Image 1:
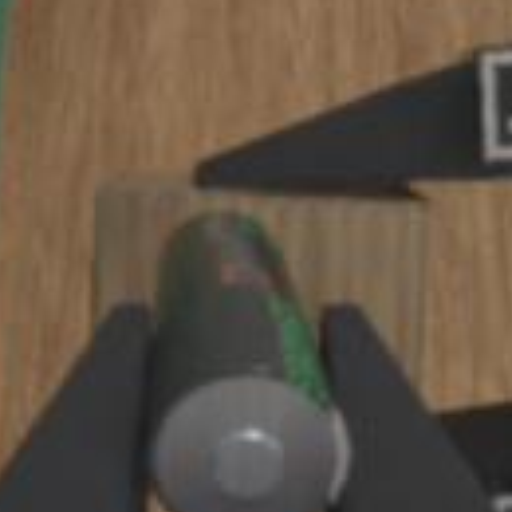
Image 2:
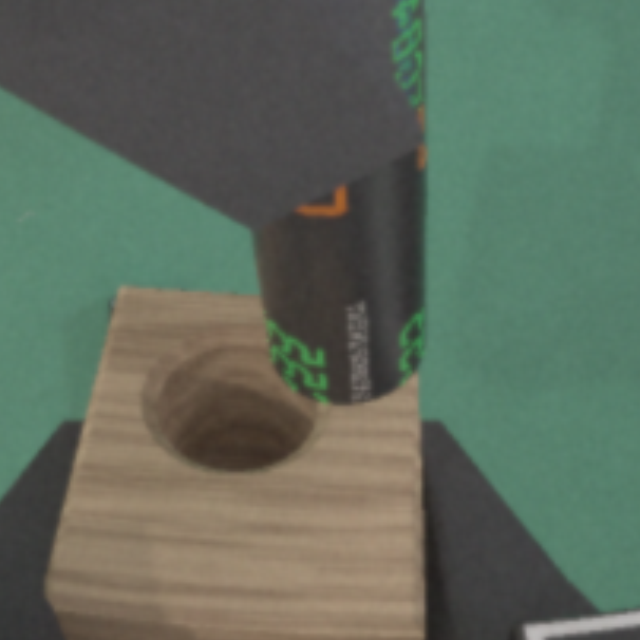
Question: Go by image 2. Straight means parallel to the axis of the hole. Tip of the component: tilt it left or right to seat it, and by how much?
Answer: Left by 5.6°
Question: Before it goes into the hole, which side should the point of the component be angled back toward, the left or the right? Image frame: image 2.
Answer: It should be angled back toward the left.
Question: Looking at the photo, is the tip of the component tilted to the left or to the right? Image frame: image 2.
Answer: To the right.
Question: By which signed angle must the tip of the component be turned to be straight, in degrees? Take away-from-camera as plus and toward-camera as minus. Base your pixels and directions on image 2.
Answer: -2.1°
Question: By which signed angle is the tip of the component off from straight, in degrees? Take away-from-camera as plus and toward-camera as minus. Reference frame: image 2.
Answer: +2.1°
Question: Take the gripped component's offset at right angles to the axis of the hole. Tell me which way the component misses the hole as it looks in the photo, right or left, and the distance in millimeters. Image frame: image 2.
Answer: Right, 13 millimeters
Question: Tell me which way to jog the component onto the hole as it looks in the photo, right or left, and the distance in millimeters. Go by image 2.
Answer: Left, 13 millimeters
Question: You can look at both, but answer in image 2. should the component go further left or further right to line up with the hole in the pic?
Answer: further left
